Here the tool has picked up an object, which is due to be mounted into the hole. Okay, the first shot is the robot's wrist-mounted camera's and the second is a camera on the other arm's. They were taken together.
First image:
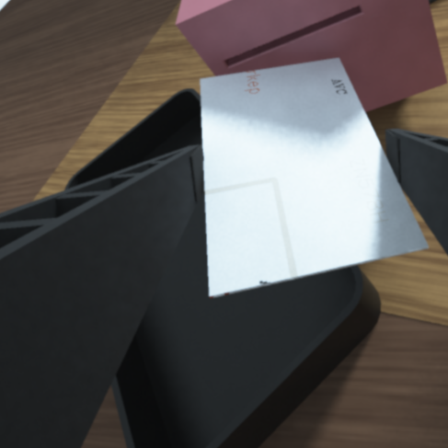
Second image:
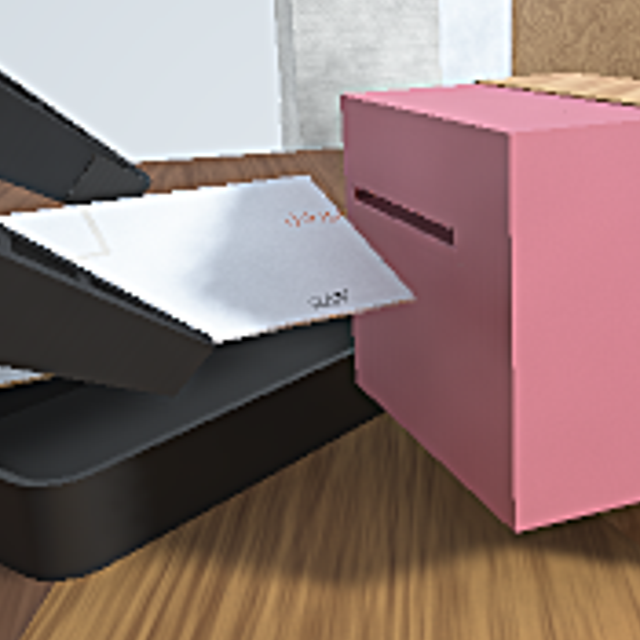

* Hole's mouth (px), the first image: (291, 38)
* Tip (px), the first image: (271, 68)
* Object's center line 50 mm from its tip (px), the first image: (295, 162)
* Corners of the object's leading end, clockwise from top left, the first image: (203, 77), (335, 57), (335, 59), (204, 79)
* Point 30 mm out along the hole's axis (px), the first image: (295, 90)
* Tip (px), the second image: (357, 232)
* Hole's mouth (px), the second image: (398, 214)
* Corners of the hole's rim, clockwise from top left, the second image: (354, 187), (452, 232), (453, 247), (355, 200)
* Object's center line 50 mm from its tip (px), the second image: (142, 269)
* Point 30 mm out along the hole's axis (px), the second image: (265, 231)
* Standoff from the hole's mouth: 5.7 mm
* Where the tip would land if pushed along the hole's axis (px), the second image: (380, 229)
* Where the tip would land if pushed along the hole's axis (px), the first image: (270, 59)

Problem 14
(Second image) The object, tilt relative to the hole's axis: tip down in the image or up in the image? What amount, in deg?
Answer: Up, 2°

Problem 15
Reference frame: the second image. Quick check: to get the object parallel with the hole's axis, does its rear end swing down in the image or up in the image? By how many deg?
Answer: Up, 2°

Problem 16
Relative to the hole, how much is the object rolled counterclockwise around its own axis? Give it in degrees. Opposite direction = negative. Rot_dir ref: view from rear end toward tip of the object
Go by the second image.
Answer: -21

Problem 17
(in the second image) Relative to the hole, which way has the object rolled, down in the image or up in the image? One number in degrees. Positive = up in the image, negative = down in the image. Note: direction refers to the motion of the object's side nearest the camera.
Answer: -21

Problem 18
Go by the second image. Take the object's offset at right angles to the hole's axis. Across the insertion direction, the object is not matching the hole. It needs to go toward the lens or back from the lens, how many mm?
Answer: Toward the lens, 12.3 mm.

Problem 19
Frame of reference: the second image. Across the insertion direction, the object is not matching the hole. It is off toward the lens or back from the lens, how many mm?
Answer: Back from the lens, 12.3 mm.

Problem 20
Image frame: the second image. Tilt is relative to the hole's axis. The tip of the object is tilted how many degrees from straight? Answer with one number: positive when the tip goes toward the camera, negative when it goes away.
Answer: -8°

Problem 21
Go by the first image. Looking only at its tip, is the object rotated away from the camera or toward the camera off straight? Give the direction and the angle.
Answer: Away from the camera, 3°
